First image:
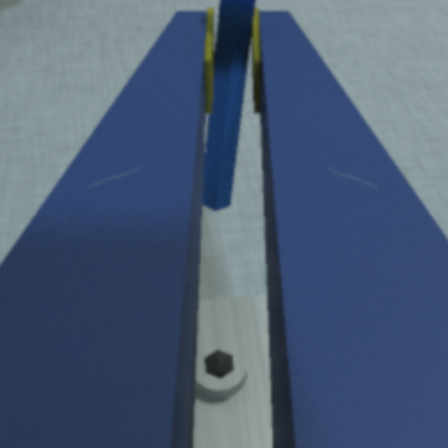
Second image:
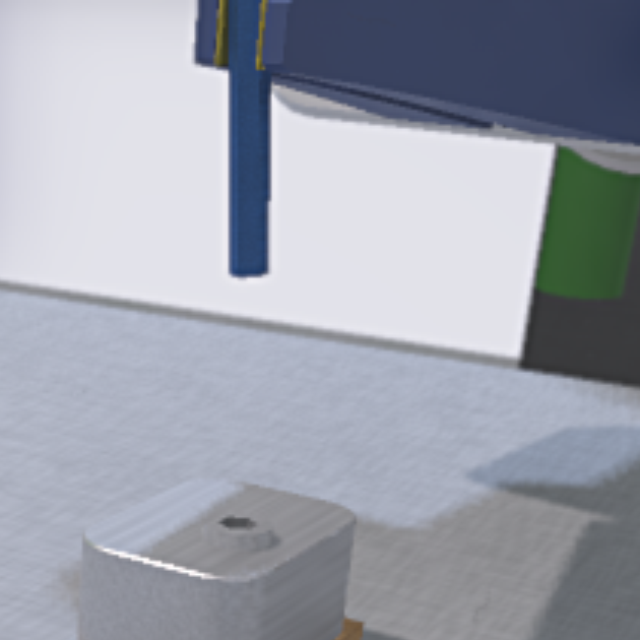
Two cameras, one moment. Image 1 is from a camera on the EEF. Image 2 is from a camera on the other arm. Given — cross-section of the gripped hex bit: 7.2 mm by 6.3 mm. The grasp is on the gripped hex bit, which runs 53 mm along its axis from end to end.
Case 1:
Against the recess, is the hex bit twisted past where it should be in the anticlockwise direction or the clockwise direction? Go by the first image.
clockwise
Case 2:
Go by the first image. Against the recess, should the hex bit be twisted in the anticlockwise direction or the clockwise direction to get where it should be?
anticlockwise
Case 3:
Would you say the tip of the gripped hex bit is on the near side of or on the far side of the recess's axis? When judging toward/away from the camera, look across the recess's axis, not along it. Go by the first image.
Far side
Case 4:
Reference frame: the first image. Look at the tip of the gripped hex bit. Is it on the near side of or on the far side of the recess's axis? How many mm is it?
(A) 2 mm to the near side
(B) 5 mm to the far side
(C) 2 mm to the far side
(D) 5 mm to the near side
B
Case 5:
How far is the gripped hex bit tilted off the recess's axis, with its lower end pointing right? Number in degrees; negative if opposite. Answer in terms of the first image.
-5
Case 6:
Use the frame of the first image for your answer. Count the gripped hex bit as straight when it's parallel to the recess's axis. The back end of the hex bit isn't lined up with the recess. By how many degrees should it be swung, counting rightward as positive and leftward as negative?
-5°
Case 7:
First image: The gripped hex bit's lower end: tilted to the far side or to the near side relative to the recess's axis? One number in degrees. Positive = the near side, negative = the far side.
0
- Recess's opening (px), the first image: [219, 363]
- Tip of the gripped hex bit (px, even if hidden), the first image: [215, 200]
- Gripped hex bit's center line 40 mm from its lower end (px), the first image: [233, 36]
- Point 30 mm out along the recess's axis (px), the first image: [217, 273]
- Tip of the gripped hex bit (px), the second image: [248, 275]
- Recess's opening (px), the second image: [238, 523]
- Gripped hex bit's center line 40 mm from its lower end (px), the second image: [250, 24]
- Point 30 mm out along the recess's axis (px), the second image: [253, 365]
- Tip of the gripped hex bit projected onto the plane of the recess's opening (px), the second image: [226, 529]
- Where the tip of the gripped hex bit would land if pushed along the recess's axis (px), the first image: [217, 345]
